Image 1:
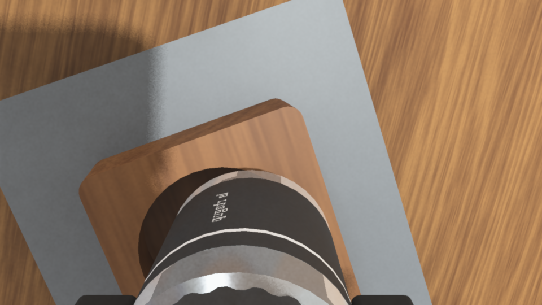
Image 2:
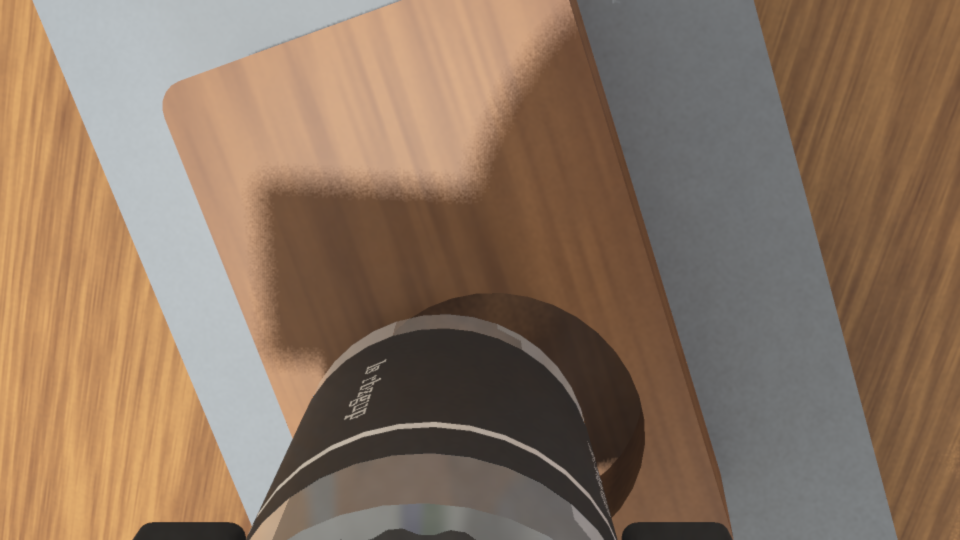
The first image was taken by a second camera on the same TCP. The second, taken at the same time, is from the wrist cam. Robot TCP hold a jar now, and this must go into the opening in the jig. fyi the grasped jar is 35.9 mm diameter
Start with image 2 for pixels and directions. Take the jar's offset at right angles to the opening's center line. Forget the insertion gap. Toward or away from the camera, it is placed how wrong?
Too far away from the camera

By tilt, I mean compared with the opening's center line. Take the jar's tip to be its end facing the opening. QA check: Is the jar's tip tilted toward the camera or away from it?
The tip is tilted 4.5° away from the camera.

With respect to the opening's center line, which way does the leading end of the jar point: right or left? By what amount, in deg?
left, 7.3°
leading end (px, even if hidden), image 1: (251, 244)
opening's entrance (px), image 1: (221, 246)
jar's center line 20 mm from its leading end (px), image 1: (247, 285)
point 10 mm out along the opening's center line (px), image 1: (224, 263)
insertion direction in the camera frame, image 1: [-0.14, -0.19, 0.97]
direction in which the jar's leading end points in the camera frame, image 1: [0.00, -0.22, 0.97]
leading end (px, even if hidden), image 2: (445, 445)
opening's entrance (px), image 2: (498, 431)
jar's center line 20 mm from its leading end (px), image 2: (438, 520)
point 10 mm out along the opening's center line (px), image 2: (487, 466)
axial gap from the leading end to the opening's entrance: 2.5 mm
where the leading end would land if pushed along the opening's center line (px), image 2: (448, 436)
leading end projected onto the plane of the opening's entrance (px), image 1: (249, 240)
